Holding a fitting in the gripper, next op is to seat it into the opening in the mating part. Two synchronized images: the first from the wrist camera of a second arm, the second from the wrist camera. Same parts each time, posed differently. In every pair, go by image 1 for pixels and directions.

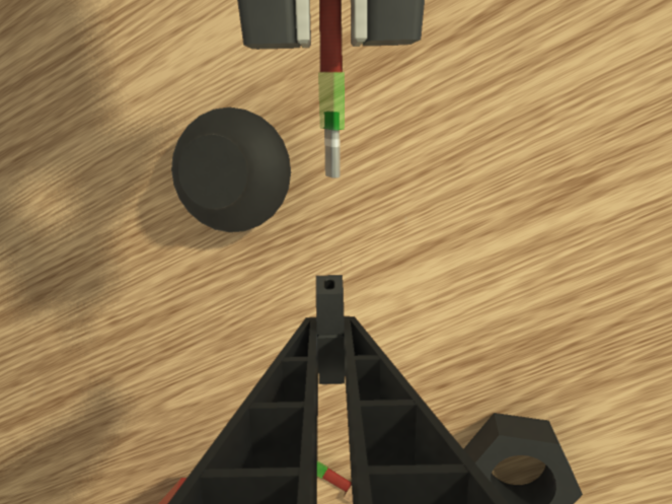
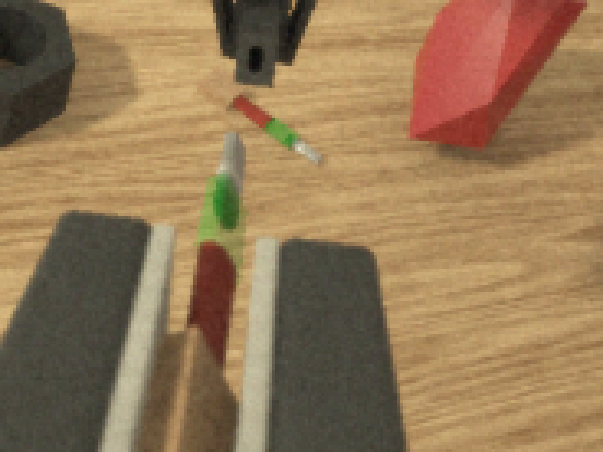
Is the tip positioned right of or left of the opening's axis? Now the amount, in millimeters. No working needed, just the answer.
1.1 mm right
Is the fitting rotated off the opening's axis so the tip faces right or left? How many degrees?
0.4° left
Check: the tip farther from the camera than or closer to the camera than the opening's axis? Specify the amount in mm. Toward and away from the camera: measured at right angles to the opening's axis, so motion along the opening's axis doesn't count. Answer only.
1.0 mm farther
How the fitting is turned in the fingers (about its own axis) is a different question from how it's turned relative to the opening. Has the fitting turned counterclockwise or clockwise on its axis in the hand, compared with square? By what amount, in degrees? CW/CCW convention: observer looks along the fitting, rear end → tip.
28.6° counterclockwise
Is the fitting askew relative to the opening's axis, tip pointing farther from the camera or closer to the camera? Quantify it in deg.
8.9° closer
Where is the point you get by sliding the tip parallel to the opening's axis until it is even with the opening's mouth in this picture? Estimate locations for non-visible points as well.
(334, 281)
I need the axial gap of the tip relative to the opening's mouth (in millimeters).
23.0

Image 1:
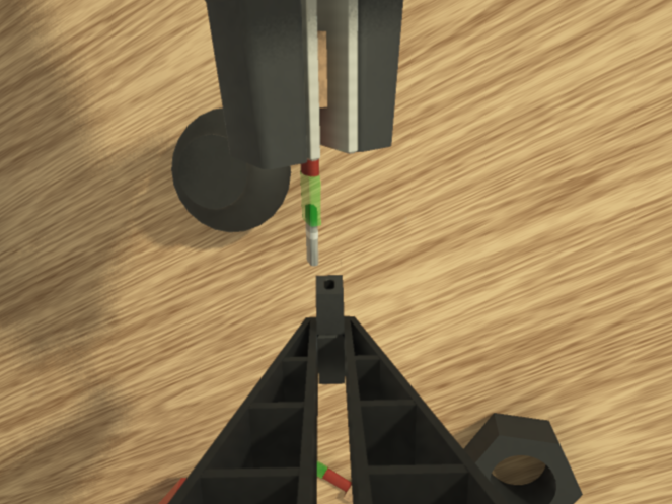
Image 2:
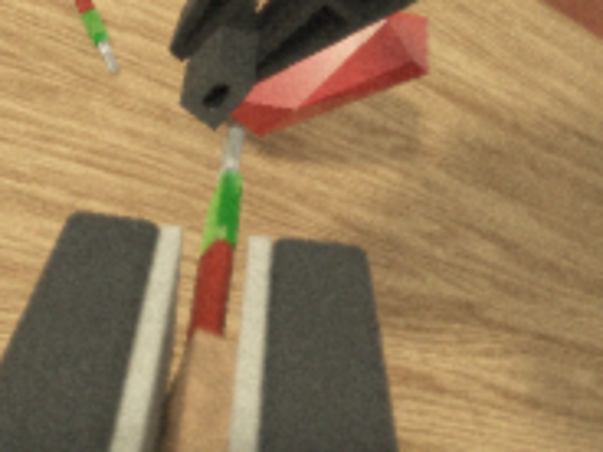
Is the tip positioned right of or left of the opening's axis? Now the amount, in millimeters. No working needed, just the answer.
3.2 mm left
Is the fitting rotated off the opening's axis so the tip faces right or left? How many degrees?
0.4° left
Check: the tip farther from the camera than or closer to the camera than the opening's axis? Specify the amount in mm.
0.5 mm farther
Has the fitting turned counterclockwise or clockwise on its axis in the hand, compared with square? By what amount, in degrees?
15.8° clockwise
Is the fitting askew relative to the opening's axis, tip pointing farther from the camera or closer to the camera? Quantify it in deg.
3.8° closer
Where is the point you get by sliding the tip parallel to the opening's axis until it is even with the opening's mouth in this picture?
(313, 283)
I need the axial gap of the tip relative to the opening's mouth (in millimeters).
5.0

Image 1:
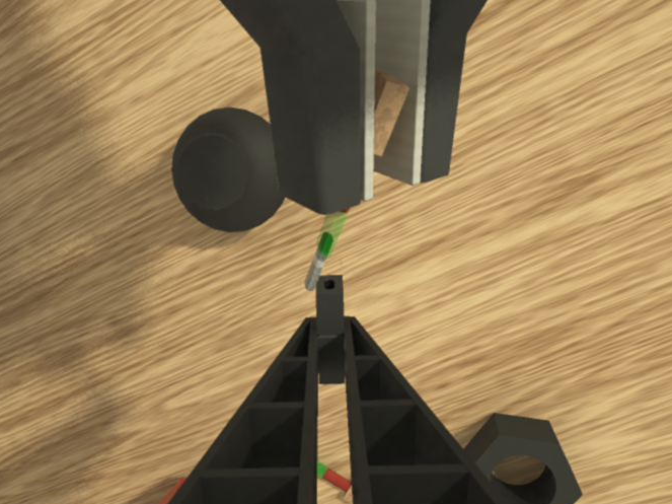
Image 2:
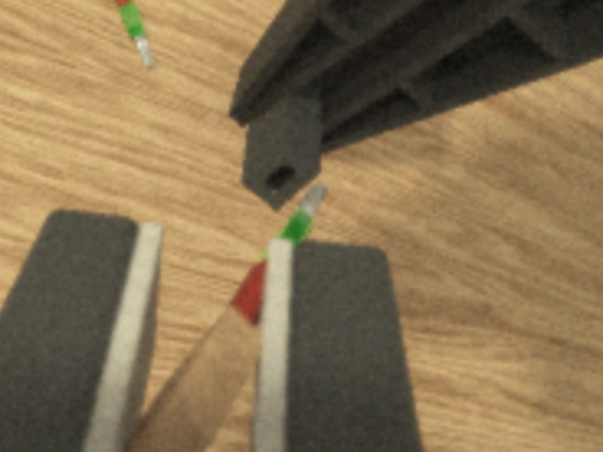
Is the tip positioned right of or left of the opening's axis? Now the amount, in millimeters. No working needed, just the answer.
4.2 mm left
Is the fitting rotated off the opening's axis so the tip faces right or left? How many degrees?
20.8° left
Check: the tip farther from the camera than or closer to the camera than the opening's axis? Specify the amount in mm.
1.3 mm closer
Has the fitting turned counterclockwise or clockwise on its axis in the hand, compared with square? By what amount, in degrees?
30.8° clockwise
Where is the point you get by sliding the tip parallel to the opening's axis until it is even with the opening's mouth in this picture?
(308, 288)
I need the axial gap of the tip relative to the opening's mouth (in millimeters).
0.5

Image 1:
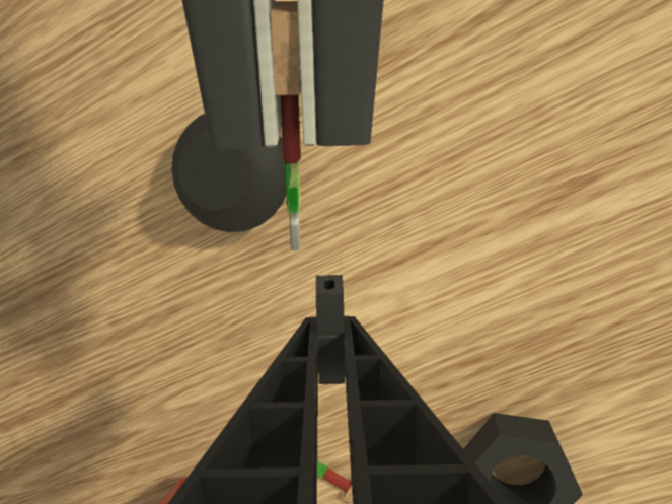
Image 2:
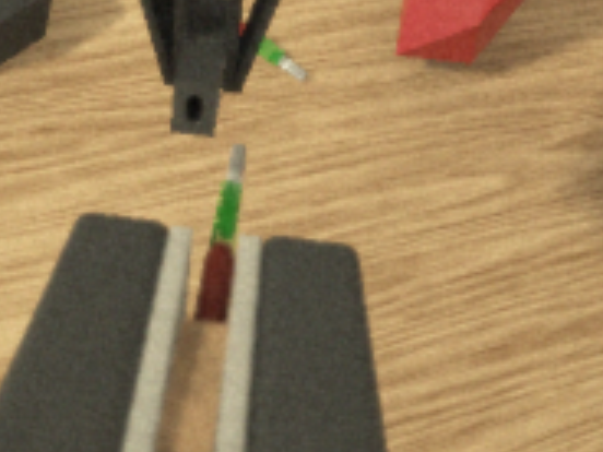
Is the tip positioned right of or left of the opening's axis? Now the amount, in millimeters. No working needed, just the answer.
6.5 mm left
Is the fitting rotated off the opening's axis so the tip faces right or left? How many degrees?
1.1° left
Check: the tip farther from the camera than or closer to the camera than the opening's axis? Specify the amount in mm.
1.0 mm closer
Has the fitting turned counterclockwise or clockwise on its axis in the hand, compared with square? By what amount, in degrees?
0.1° clockwise
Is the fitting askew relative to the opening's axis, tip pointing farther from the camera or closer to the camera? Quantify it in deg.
5.6° farther
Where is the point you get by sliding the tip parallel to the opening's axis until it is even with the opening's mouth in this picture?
(297, 287)
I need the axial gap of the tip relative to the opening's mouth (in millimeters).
9.6

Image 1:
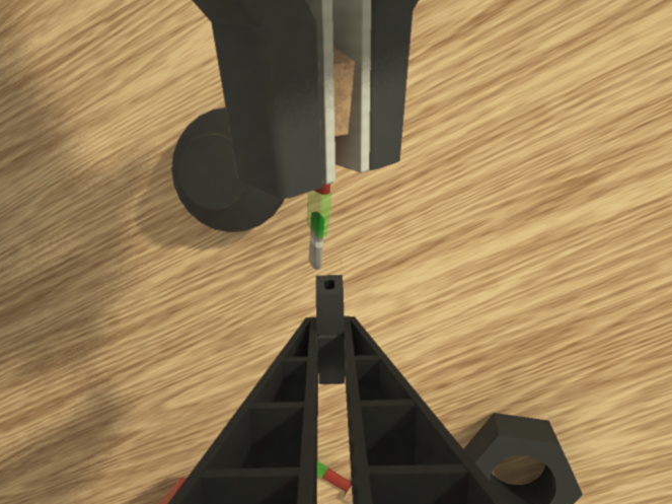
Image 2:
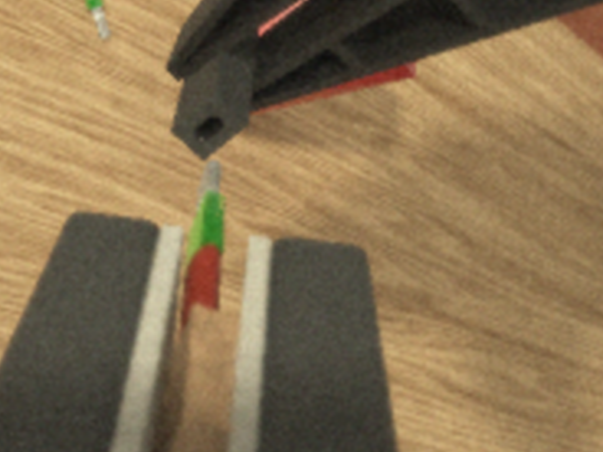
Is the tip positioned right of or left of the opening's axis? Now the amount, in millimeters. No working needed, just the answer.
2.9 mm left
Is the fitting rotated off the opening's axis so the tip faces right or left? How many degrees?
4.7° left
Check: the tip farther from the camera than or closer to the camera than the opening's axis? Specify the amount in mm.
2.1 mm farther
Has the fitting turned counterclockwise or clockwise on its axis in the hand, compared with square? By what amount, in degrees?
15.2° clockwise
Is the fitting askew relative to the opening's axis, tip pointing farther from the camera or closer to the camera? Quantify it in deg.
11.1° farther
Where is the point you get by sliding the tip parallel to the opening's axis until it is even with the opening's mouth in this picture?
(315, 279)
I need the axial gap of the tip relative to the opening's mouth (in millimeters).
3.7
